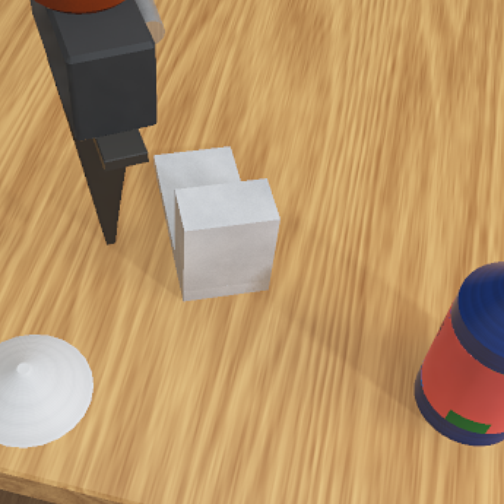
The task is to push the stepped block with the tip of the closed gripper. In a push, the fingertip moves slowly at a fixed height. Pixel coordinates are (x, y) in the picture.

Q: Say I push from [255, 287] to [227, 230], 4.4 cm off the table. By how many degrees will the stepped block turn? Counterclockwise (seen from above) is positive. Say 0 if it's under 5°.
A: 0
